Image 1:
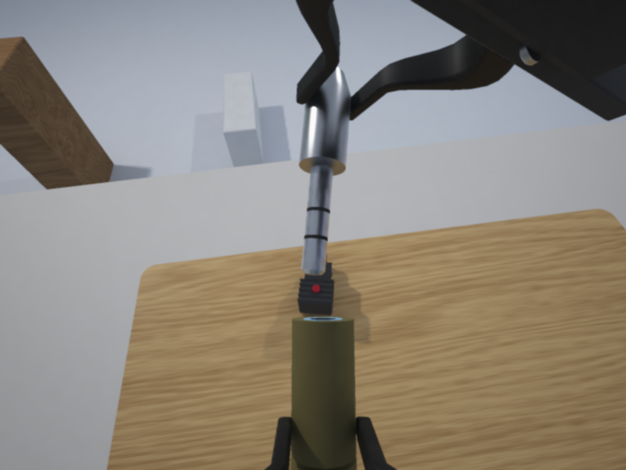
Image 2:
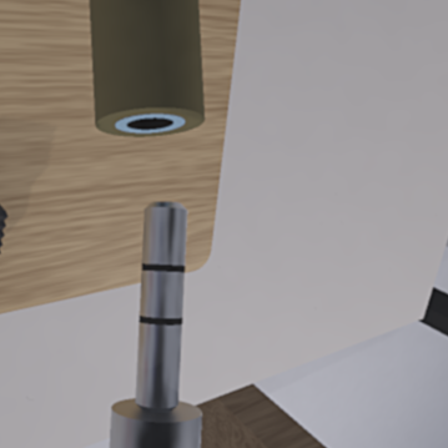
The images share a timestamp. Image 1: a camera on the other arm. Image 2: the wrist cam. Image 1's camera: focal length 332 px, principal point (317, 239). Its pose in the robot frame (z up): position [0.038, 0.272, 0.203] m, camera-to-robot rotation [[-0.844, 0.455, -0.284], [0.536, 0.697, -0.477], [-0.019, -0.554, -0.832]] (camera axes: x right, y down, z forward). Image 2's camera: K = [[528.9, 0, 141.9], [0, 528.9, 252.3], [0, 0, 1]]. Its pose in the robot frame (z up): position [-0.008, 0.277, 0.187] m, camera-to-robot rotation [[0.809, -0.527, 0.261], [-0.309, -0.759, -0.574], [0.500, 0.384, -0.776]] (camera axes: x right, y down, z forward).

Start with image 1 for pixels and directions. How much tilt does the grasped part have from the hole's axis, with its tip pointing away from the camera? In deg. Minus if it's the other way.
-2.4

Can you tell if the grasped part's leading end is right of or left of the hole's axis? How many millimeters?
Left, 2.6 mm

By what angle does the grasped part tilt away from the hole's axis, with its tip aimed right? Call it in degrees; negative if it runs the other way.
-5.1

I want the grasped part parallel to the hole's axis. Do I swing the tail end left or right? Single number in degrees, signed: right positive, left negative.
-5.1

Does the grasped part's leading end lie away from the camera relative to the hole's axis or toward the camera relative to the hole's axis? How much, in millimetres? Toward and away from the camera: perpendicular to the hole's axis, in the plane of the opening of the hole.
Away, 0.7 mm

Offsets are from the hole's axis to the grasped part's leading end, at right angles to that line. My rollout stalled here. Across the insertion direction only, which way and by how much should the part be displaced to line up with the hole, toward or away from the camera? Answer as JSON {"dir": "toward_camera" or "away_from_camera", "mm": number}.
{"dir": "toward_camera", "mm": 0.7}
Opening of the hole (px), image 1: (322, 318)
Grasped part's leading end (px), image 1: (312, 274)
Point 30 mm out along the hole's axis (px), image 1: (322, 204)
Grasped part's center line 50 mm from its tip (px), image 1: (328, 102)
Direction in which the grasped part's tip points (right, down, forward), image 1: [-0.09, 0.98, -0.19]
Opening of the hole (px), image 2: (150, 123)
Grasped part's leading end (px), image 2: (166, 203)
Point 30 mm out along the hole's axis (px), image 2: (160, 333)
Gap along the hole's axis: 11.3 mm
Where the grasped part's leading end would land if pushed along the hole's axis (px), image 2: (162, 126)
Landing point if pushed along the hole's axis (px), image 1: (312, 318)
